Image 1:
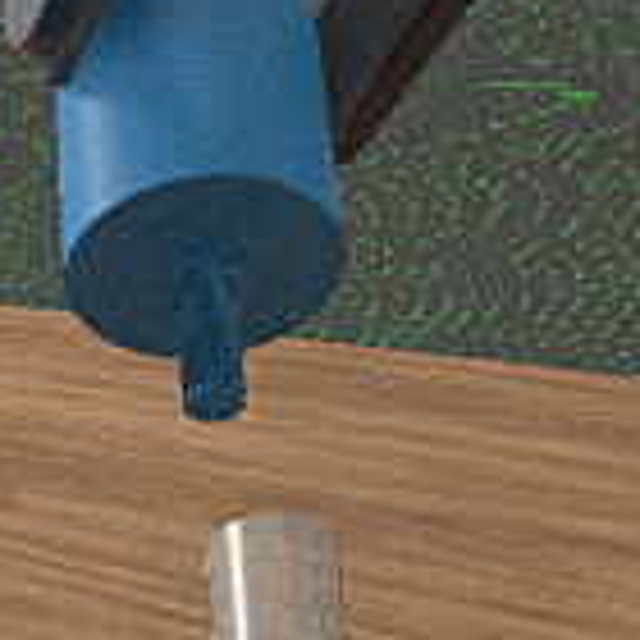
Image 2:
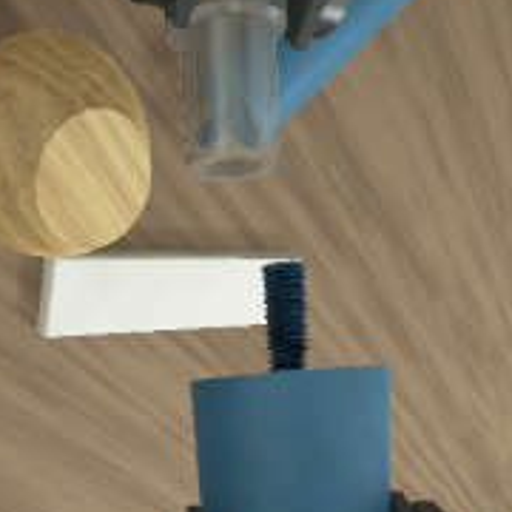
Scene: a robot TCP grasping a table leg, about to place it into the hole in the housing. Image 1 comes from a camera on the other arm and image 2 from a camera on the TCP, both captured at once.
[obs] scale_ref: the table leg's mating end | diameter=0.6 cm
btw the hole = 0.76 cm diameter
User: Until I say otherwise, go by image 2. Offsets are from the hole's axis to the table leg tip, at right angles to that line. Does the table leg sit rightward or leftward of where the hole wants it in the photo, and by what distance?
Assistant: Rightward, 5.7 mm
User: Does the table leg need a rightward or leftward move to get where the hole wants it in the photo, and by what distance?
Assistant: Leftward, 5.7 mm
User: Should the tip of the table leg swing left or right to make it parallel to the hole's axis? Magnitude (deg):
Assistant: 0°
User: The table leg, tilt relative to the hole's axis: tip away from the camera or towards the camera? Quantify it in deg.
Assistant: towards, 1°
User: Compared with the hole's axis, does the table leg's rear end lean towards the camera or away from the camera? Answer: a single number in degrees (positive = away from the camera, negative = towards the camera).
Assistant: +1
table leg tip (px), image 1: (215, 406)
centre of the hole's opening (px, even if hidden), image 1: (272, 542)
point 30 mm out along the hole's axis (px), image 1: (249, 256)
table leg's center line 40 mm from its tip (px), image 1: (184, 45)
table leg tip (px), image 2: (283, 264)
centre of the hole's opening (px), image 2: (233, 167)
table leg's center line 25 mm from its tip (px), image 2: (292, 459)
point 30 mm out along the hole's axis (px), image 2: (247, 409)
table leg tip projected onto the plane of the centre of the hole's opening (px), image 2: (278, 163)
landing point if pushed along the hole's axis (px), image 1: (223, 529)
